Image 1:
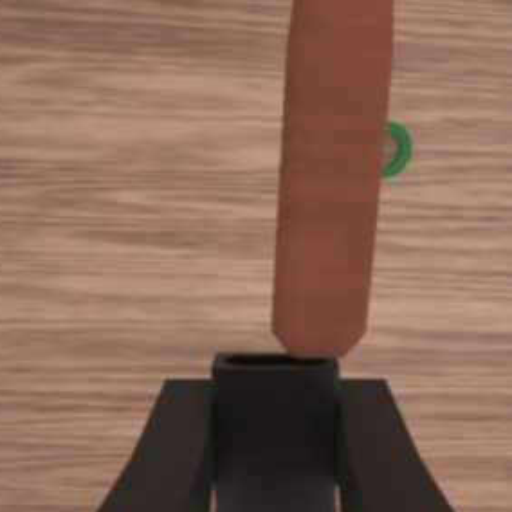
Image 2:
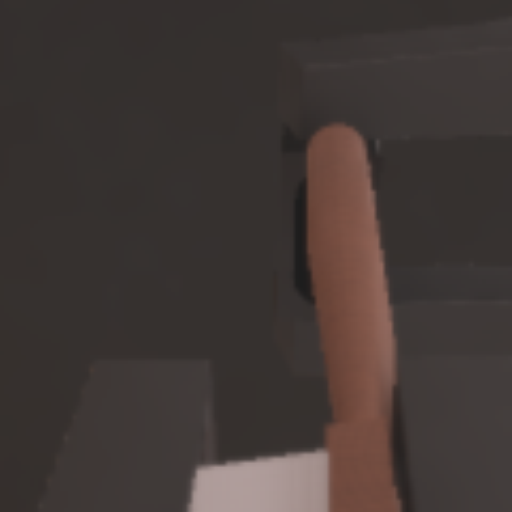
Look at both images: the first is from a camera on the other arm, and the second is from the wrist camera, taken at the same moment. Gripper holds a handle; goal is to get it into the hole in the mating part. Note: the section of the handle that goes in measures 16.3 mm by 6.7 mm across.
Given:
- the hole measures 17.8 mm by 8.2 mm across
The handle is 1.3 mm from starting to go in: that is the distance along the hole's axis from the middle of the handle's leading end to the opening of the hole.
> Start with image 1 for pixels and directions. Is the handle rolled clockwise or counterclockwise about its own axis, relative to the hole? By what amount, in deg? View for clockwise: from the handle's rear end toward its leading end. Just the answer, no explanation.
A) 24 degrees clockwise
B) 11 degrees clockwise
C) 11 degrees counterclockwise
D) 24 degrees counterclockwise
C
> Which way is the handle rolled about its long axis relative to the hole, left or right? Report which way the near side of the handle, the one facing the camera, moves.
right
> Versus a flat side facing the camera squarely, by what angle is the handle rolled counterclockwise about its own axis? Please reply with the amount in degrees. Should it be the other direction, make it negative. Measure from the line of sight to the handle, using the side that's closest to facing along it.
15
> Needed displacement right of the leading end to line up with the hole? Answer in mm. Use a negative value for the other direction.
-7.0
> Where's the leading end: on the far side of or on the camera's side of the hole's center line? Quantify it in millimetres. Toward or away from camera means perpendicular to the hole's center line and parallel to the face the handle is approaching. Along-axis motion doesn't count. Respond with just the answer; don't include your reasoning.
1.2 mm to the camera's side
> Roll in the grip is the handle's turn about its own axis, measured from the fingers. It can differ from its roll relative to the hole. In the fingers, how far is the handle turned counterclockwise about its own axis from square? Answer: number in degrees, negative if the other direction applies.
8
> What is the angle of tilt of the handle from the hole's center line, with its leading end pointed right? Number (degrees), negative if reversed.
-3
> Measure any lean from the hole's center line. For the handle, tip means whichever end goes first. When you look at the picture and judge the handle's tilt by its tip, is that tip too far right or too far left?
The tip is too far left.
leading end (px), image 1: (316, 354)
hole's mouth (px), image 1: (275, 360)
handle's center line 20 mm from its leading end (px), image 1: (326, 233)
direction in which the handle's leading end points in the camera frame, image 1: [-0.06, 0.94, 0.33]
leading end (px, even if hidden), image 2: (342, 186)
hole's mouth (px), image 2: (328, 238)
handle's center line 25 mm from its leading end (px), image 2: (346, 239)
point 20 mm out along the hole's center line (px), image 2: (329, 294)
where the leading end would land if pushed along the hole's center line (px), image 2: (342, 183)
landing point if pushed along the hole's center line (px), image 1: (316, 362)
